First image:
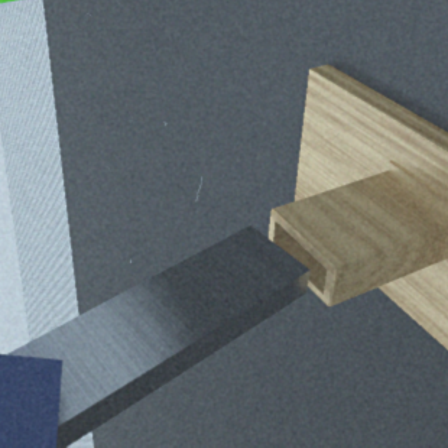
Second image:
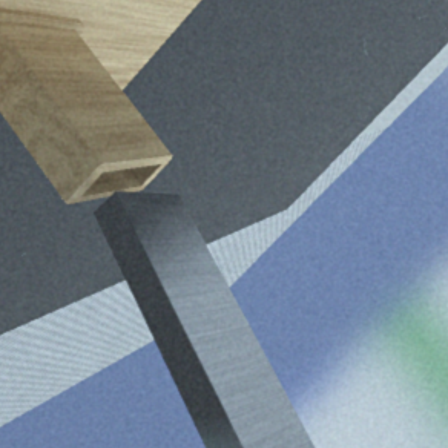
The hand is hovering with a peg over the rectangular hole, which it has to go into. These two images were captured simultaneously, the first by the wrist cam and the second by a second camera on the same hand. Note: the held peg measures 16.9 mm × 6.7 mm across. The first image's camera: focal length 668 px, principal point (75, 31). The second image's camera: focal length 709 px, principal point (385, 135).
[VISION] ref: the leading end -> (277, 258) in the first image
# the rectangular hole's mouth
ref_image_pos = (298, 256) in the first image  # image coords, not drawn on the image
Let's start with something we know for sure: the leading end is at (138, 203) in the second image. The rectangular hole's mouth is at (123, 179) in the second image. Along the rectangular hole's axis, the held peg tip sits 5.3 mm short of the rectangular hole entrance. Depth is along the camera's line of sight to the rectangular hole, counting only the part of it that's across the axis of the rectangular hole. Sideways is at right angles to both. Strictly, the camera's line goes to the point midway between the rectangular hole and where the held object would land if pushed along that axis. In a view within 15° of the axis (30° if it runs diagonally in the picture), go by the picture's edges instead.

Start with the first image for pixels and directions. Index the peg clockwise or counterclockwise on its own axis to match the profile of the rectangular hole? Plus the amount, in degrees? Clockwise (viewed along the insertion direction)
counterclockwise, 1°
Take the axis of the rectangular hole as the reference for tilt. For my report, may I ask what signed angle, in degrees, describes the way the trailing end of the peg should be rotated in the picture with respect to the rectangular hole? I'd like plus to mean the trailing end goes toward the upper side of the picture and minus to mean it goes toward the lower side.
+7°
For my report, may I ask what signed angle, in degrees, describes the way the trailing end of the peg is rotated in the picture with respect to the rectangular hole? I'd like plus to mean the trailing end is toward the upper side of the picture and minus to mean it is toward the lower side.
-7°
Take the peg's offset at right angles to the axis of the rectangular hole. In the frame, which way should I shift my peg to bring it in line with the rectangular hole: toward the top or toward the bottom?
bottom
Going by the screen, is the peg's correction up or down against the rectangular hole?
The correction is down on the screen.
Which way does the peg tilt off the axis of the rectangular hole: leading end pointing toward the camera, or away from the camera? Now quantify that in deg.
away, 9°
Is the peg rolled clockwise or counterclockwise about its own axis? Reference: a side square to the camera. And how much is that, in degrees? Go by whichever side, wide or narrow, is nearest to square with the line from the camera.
counterclockwise, 34°
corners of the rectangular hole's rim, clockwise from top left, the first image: (275, 220), (327, 269), (323, 295), (272, 244)
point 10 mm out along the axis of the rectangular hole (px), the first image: (261, 269)
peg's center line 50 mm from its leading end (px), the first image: (94, 364)
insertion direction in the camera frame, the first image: [0.92, -0.19, 0.33]
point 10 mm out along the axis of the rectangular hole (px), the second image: (152, 218)
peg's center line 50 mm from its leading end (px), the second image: (257, 438)
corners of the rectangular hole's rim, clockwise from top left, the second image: (102, 172), (162, 163), (141, 185), (80, 197)
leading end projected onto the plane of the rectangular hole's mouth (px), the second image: (122, 182)
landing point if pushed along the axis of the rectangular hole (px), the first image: (296, 251)
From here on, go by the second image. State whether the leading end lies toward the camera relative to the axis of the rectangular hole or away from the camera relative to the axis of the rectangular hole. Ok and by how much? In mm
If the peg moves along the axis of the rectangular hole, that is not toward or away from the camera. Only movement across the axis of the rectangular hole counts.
away, 1.1 mm
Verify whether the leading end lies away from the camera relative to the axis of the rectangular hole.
yes
